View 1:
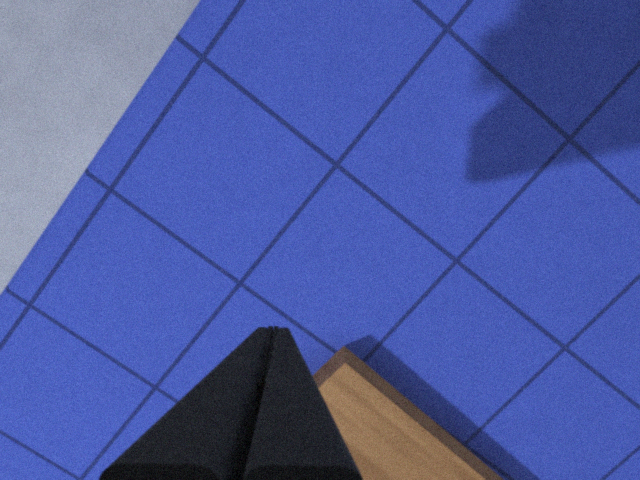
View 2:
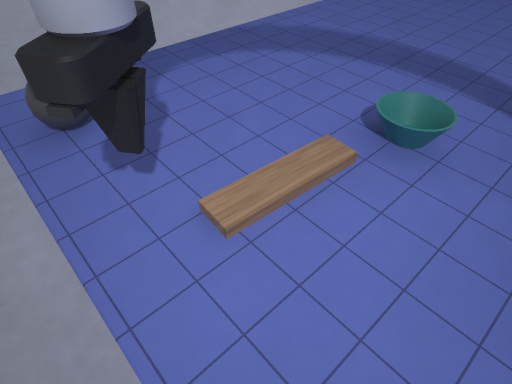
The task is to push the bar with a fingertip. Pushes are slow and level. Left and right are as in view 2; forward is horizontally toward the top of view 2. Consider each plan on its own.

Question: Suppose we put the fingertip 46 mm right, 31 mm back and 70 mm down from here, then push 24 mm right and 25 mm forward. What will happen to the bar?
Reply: It slides along with almost no turn.

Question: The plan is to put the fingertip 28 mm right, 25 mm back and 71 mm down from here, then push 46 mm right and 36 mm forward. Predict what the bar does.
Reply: It slides along with almost no turn.

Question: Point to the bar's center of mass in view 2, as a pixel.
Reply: [284, 179]

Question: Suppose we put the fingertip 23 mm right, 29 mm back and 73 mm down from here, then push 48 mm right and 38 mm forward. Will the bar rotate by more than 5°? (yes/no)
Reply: no

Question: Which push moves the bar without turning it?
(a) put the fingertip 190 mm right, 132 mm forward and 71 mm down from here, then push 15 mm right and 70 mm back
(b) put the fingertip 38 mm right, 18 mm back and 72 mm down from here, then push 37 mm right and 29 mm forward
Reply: (b)

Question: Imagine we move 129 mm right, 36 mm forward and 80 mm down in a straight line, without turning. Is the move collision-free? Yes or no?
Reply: No
